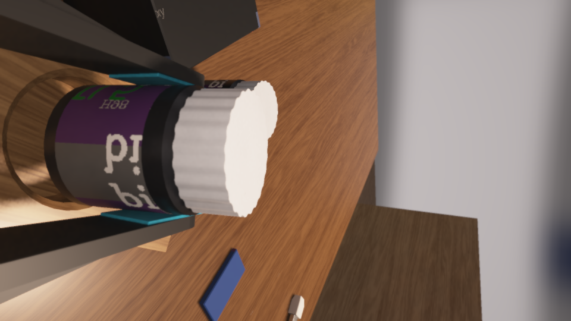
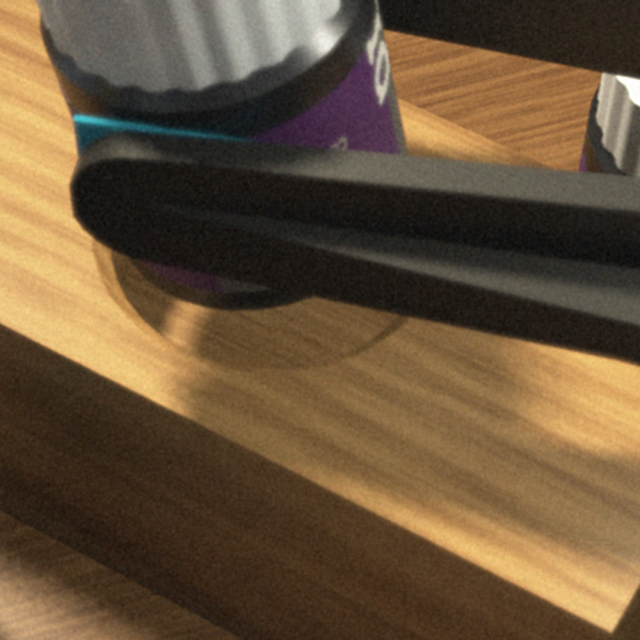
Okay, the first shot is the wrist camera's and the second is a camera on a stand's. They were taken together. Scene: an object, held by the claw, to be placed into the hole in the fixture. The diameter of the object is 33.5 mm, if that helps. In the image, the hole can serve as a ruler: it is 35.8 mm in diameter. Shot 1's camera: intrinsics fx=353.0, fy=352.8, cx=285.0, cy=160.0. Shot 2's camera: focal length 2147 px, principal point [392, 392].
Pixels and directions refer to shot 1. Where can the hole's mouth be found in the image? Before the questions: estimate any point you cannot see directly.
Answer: [82, 140]
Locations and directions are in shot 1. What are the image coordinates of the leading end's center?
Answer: [91, 145]
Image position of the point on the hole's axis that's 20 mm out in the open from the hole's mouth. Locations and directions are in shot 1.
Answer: [133, 144]
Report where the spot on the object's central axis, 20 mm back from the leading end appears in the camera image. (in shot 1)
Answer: [154, 148]
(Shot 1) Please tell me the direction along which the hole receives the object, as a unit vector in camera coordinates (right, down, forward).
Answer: [-0.91, -0.08, 0.41]
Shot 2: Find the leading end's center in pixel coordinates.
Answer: [266, 203]
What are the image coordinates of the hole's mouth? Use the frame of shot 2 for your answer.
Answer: [268, 230]
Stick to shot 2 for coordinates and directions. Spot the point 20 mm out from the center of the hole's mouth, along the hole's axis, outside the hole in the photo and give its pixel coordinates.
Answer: [268, 109]
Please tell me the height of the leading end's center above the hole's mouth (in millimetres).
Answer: 3
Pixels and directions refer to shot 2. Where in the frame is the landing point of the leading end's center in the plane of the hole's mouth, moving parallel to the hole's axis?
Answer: [266, 222]
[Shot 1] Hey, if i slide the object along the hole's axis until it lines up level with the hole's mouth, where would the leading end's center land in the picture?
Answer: [83, 144]
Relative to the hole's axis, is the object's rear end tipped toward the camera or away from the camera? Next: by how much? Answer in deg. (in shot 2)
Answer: 1° away
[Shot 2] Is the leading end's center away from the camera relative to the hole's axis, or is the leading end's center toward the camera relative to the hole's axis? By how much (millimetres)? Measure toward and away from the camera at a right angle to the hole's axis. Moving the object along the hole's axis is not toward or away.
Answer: 1 mm away
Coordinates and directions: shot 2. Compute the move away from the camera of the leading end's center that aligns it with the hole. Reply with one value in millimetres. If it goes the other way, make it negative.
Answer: -1
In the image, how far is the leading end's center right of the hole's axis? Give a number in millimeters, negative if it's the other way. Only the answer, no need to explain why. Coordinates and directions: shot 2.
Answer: 0
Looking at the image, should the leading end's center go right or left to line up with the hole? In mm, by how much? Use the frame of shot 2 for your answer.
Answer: 0 mm
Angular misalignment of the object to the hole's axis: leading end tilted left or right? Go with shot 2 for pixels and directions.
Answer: right
